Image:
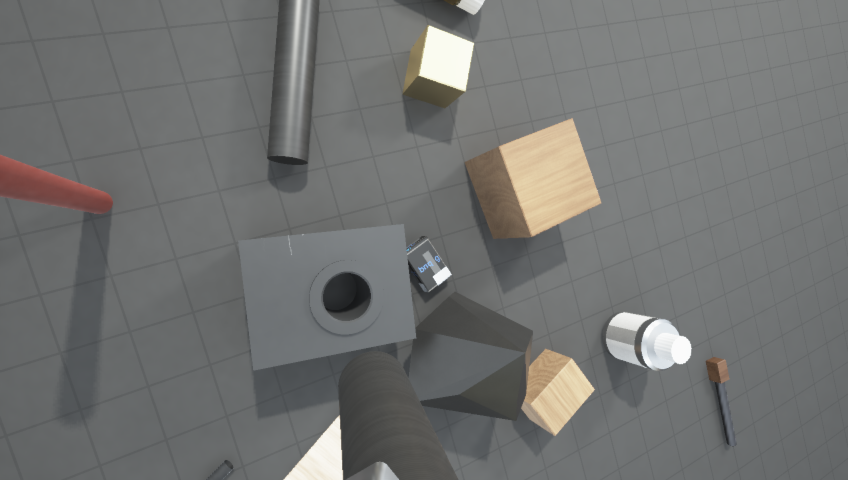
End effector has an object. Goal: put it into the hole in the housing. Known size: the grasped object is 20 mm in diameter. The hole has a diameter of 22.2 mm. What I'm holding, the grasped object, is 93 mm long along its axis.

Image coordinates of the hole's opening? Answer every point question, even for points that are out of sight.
(347, 297)
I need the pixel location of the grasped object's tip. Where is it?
(373, 384)
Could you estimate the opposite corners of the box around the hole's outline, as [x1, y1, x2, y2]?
[323, 273, 371, 321]
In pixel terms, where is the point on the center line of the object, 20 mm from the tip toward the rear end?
(381, 416)
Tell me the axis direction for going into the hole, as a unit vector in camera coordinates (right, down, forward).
[-0.34, 0.02, 0.94]
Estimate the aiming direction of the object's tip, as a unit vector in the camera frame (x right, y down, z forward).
[-0.22, -0.05, 0.97]
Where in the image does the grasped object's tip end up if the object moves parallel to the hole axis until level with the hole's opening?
(337, 336)
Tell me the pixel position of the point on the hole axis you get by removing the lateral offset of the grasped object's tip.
(387, 323)
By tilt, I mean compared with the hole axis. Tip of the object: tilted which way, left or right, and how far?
6.9° to the right
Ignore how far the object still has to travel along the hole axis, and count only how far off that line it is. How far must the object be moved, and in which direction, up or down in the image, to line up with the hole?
17.6 mm up
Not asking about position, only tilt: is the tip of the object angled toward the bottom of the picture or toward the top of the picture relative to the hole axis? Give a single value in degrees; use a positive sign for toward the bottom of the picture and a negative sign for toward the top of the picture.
-4.0
